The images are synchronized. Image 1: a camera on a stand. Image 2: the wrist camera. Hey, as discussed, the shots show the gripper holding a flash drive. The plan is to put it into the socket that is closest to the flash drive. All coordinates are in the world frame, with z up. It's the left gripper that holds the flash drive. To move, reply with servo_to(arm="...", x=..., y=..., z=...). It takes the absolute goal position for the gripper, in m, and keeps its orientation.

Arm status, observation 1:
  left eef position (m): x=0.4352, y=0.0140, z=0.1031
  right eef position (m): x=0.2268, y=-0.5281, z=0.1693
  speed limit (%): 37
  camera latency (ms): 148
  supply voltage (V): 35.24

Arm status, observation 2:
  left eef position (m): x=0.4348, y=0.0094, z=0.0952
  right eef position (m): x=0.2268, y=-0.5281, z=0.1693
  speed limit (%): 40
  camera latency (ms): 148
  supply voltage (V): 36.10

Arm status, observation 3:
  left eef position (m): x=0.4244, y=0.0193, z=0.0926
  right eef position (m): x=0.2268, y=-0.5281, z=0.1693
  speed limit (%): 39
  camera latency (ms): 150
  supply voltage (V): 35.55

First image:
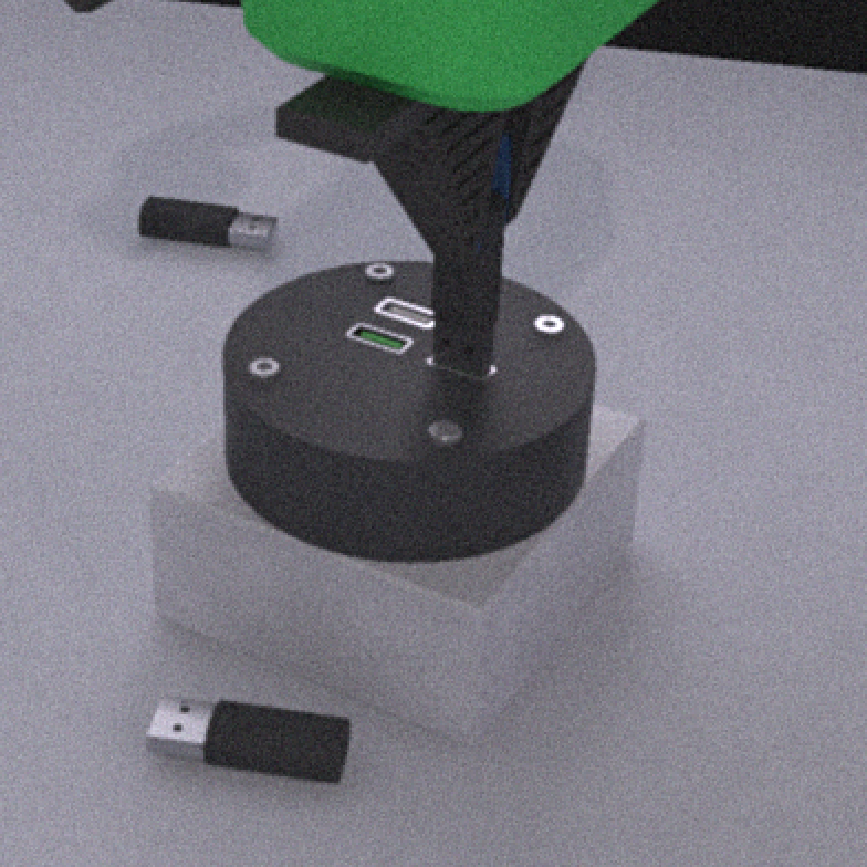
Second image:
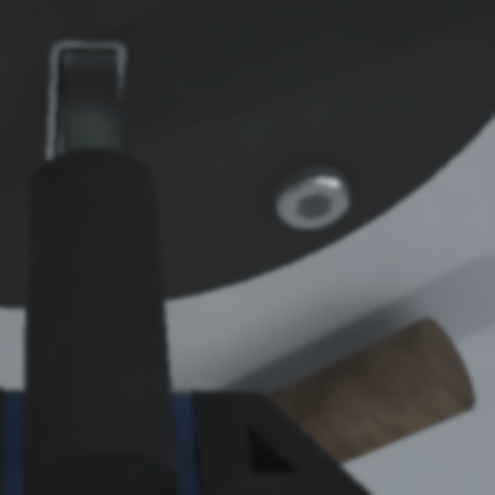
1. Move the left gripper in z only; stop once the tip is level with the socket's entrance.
servo_to(arm="left", x=0.4244, y=0.0193, z=0.0924)

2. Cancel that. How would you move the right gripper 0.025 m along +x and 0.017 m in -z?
servo_to(arm="right", x=0.2518, y=-0.5281, z=0.1523)
